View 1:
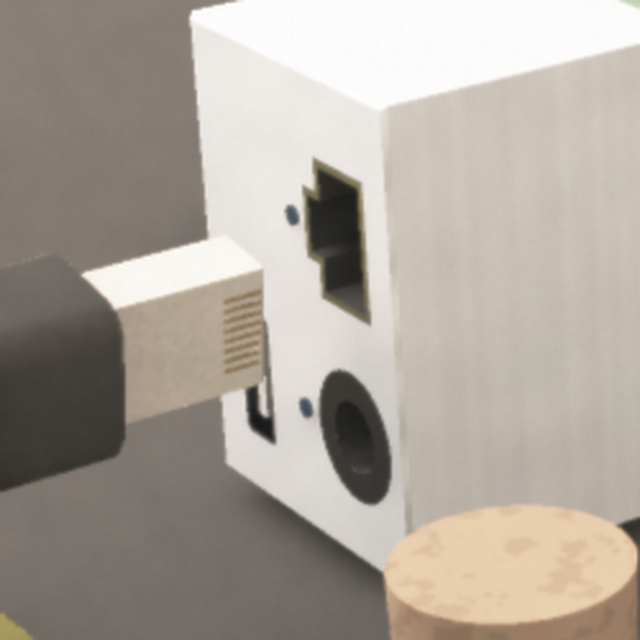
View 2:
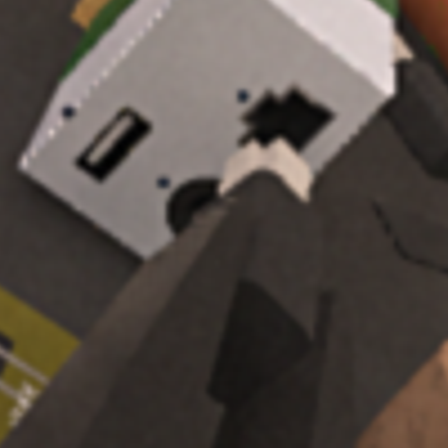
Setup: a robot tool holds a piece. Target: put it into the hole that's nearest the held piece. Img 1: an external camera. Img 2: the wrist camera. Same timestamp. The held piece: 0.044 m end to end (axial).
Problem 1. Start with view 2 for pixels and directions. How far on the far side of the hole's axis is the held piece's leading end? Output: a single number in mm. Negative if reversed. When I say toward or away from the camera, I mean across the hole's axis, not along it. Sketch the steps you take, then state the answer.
View 2: tip at [265, 175], hole at [286, 129]
View 1: tip at [246, 308], hole at [341, 241]
Let g be the gap along the axis, d the offset away from view 2's camera, and s the offset to the right in view 2
s ≈ -2.0 mm
In view 2 it looks 7.1 mm out along the axis: 0.43 g + 0.9 d + 0.01 s = 7.1
In view 1 it looks 9.5 mm out along the axis: 0.89 g - 0.06 d - 0.45 s = 9.5
Solving: g = 9.9 mm, d = 3.2 mm
=> +3.2

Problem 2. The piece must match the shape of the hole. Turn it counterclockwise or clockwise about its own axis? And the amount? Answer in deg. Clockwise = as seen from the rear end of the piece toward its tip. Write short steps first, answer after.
Across its tip, its midline runs from [245, 154] to [285, 195]
Matched to the hole, that would run from [242, 157] to [288, 192]
So it's rolled about 9° clockwise
=> 9° counterclockwise

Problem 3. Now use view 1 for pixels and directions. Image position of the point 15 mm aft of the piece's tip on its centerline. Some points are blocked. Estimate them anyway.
[89, 353]

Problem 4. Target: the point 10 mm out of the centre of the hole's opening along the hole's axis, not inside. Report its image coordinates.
[241, 268]

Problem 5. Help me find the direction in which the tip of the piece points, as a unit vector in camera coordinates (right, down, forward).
[0.79, -0.21, 0.58]

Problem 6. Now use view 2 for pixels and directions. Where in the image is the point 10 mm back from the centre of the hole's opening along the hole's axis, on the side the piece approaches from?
[282, 158]

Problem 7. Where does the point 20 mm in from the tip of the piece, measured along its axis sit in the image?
[254, 243]

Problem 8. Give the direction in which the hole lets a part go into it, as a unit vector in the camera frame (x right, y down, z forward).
[-0.07, -0.32, 0.95]

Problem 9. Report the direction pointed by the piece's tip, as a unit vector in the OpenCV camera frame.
[-0.07, -0.32, 0.95]

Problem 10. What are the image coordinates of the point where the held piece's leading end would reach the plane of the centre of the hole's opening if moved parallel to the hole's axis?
[270, 146]

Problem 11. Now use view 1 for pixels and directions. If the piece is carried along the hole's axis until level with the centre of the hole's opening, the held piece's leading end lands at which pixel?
[344, 280]
